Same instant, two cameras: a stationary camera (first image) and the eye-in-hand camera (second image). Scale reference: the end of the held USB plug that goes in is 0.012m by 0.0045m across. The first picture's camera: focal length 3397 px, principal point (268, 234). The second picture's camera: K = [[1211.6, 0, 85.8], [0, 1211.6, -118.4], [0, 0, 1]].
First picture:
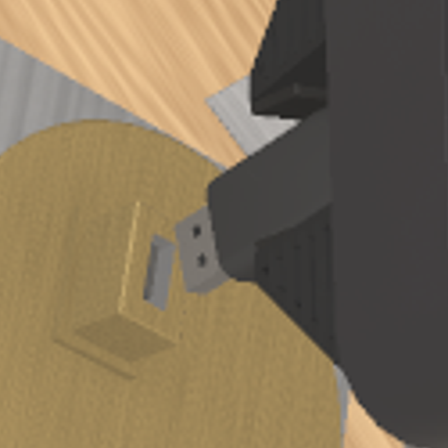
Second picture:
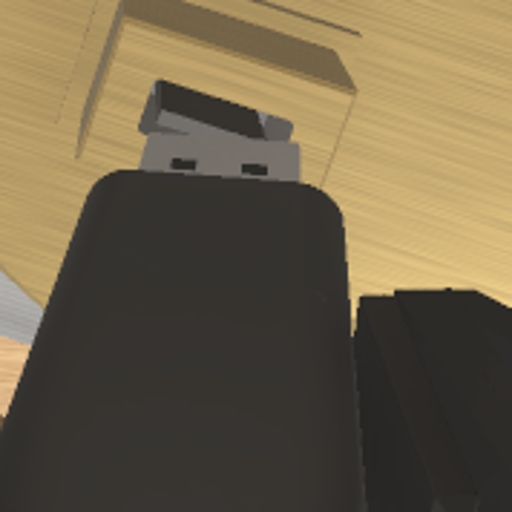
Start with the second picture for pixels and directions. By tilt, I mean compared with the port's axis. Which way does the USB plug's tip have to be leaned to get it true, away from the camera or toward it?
Away
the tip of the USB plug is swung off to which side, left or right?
right
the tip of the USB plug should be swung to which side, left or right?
left
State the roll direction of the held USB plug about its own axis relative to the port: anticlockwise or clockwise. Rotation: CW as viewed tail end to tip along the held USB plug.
anticlockwise
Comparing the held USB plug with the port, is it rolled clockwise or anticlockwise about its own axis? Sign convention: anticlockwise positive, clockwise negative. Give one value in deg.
17.4
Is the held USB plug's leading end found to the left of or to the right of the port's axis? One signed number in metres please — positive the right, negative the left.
0.000
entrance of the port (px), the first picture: (159, 271)
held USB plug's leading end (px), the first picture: (189, 260)
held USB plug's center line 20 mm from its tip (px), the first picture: (263, 212)
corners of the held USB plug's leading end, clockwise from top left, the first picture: (172, 225), (193, 228), (206, 295), (184, 292)
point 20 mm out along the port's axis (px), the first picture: (240, 240)
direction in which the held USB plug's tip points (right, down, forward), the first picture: [-0.62, 0.39, 0.69]
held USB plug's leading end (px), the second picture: (222, 162)
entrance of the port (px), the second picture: (215, 127)
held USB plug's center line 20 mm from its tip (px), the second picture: (203, 296)
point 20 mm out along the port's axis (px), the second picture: (232, 226)
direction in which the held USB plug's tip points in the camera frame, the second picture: [0.17, -0.21, 0.96]
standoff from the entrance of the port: 0.008 m
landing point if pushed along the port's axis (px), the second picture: (216, 129)
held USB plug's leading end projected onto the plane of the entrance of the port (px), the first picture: (158, 272)
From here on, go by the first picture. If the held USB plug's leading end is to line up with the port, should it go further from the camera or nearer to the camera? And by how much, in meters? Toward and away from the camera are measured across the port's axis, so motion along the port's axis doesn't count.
0.000 m
